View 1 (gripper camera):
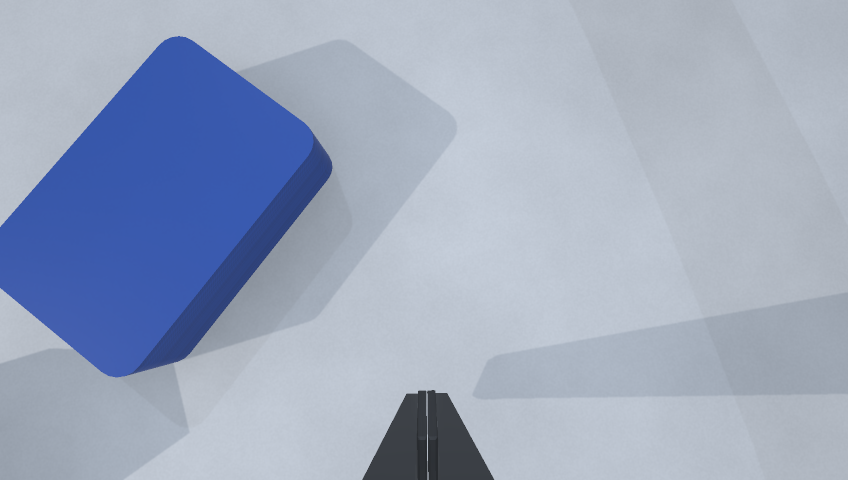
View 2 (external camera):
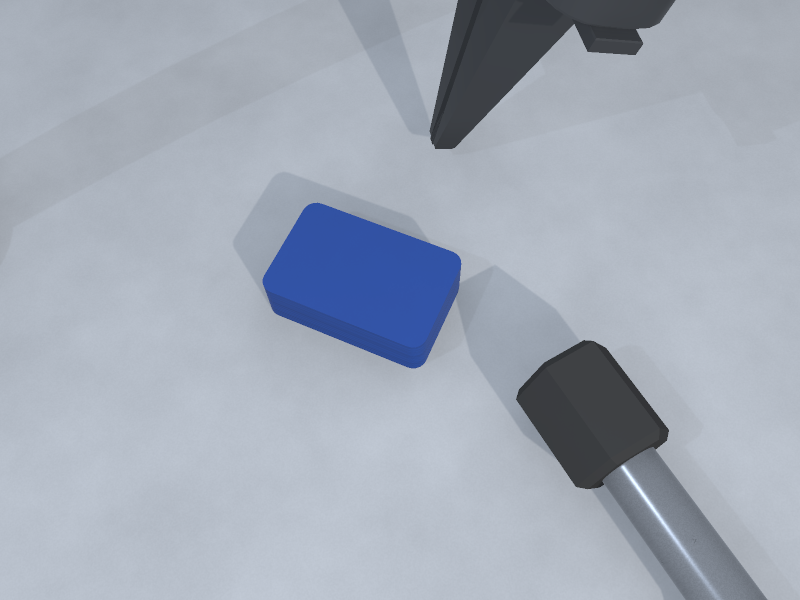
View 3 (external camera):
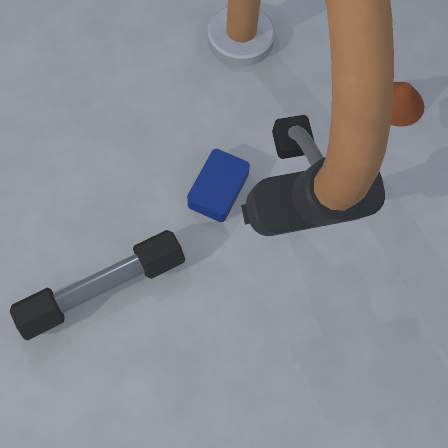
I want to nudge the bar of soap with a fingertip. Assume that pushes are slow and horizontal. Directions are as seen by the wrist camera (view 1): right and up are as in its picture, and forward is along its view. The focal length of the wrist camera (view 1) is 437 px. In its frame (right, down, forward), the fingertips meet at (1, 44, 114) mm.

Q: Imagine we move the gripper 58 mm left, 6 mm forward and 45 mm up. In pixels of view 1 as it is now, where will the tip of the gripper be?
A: (214, 237)

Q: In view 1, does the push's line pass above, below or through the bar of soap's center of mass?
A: Through it

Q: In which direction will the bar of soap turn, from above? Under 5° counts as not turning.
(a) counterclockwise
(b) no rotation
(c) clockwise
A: b

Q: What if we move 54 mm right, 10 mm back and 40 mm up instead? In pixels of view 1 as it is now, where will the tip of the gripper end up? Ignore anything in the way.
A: (653, 255)
